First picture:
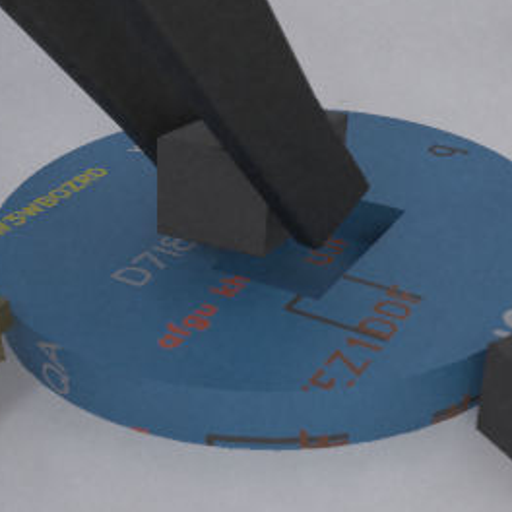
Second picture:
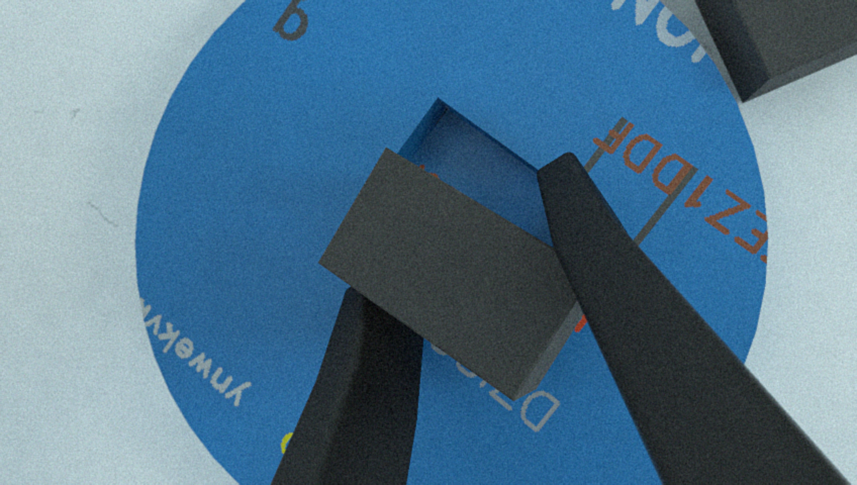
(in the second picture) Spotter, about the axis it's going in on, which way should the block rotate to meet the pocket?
Clockwise
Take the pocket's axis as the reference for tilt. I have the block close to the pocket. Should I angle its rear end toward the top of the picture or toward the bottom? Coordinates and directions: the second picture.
Bottom
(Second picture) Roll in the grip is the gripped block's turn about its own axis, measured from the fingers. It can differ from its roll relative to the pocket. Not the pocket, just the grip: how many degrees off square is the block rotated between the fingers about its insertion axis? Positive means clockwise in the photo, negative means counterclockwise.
-30°
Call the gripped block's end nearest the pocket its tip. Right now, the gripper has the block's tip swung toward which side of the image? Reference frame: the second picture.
Right
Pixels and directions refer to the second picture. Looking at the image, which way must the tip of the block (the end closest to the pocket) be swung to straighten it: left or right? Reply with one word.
left
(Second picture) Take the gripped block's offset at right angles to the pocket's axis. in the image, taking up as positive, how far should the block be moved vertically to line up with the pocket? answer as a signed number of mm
+13 mm
